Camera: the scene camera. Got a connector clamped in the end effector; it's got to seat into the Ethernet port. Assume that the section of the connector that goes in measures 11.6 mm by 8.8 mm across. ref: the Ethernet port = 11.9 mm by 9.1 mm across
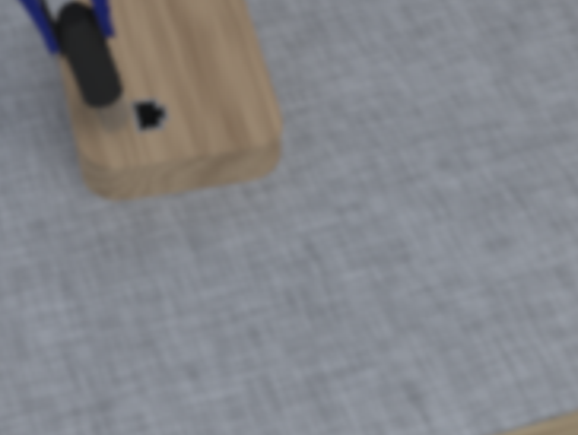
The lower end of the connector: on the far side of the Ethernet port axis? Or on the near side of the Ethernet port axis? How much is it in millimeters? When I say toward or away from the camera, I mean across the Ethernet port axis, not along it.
Near side, 1.5 mm
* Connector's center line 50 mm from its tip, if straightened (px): (107, 5)
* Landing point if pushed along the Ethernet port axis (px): (113, 120)
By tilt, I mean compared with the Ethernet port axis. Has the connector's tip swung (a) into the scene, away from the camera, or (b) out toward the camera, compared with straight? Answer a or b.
a
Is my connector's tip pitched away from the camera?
Yes.
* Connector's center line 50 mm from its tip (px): (73, 14)
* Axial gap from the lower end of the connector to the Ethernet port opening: 0.9 mm
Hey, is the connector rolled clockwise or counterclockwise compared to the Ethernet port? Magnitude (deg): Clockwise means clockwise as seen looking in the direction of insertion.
Can't tell exactly from this view: probably between 4 degrees clockwise and 25 degrees counterclockwise. A closer look or another angle would help.
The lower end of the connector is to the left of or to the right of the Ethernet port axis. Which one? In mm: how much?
Left, 10.8 mm
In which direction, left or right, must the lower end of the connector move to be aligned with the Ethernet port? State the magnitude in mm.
Right, 10.8 mm
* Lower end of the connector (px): (113, 118)
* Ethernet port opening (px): (147, 115)
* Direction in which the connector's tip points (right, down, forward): [0.19, 0.62, 0.76]
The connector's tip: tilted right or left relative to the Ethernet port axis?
Right
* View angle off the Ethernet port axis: 42 degrees
